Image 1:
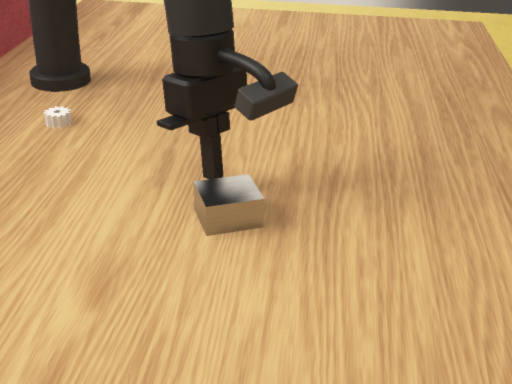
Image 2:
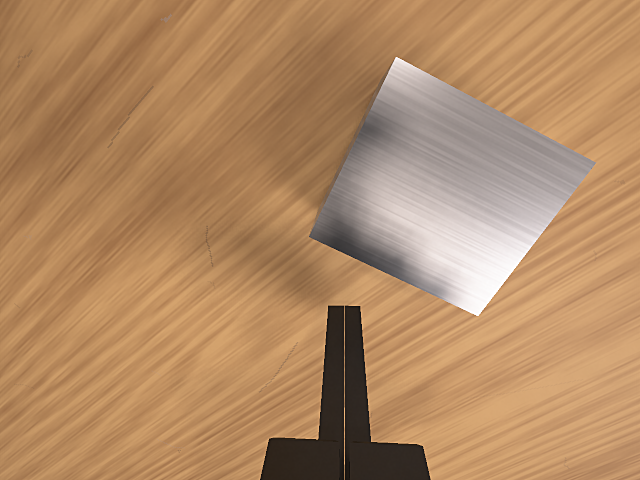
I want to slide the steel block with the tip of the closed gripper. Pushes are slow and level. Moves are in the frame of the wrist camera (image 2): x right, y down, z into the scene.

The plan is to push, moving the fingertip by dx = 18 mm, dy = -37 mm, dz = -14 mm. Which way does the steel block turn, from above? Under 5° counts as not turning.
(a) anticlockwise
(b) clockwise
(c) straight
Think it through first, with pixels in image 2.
The push goes from [344, 325] to [396, 235].
In image 2, it goes mostly up.
The center of mass is at [426, 192].
The push's line passes through the center of mass.
Pushing up, through the center of mass, slides it with almost no turn.
Answer: c

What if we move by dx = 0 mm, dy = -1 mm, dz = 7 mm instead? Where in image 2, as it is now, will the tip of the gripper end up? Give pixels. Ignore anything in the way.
[342, 318]

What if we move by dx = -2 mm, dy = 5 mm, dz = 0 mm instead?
[339, 338]
